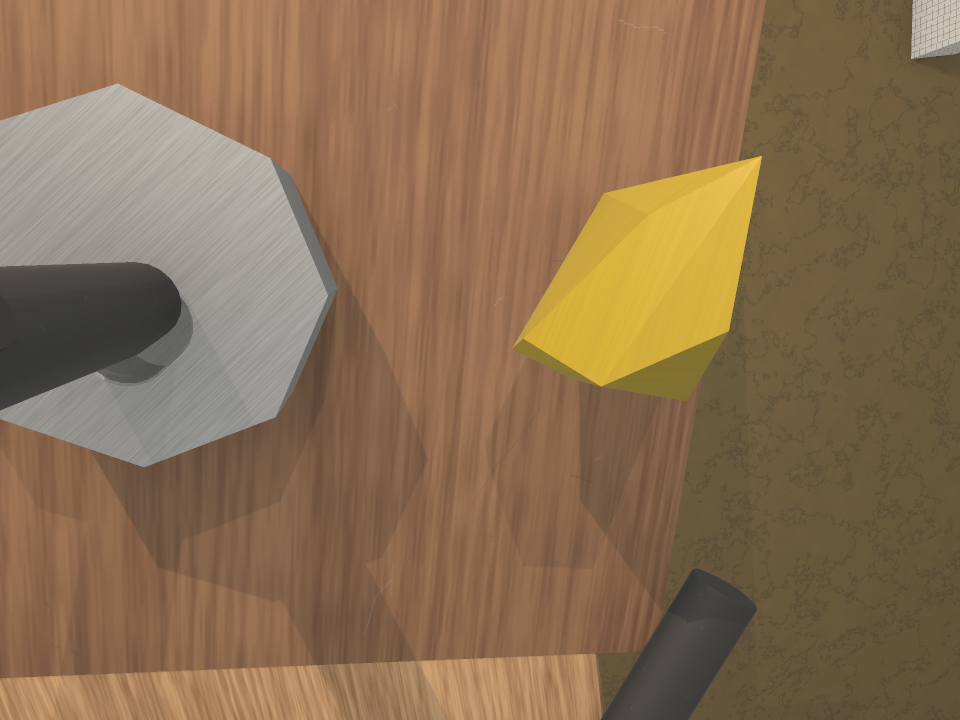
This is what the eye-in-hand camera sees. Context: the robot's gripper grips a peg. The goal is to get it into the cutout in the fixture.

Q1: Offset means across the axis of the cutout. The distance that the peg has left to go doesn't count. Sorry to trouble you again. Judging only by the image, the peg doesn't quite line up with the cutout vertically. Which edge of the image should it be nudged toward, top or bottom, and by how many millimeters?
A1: Bottom, 7.5 mm

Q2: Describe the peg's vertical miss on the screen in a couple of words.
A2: Too far up

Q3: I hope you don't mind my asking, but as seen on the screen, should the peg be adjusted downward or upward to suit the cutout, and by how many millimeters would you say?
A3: Downward, 7.5 mm

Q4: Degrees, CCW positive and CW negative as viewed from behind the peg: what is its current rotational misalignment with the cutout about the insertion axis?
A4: -7°

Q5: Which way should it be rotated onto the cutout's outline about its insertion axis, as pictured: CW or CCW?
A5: CCW
